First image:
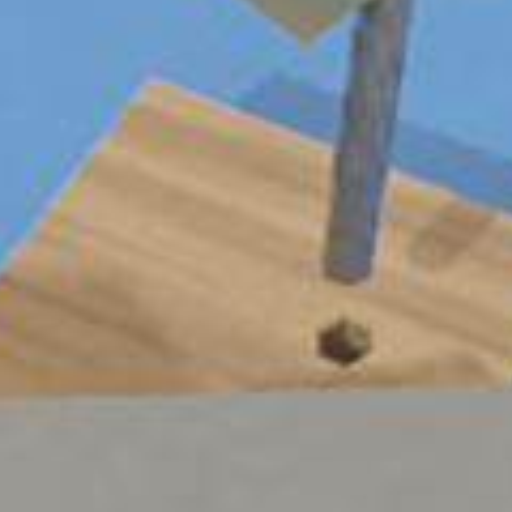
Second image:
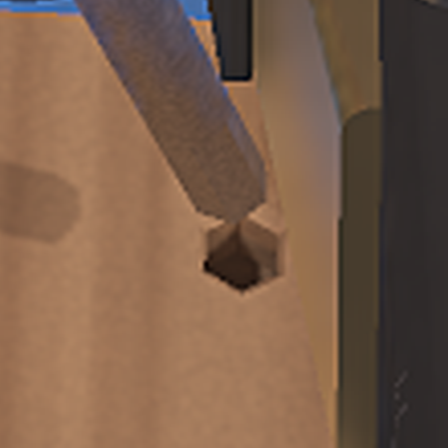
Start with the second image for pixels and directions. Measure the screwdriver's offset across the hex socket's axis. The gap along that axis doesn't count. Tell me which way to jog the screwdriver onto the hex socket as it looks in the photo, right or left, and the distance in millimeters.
Right, 1 millimeter

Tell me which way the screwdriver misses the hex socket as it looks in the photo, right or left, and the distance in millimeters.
Left, 1 millimeter

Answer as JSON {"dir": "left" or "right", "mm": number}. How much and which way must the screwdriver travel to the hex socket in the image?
{"dir": "right", "mm": 1}

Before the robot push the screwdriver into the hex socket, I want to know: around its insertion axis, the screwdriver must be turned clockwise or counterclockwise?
Clockwise

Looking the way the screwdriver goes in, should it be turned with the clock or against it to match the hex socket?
With it

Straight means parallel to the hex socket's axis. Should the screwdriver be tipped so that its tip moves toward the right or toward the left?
Its tip should move toward the left.

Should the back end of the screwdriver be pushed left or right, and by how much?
Right, 17°

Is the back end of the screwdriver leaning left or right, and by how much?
Left, 17°
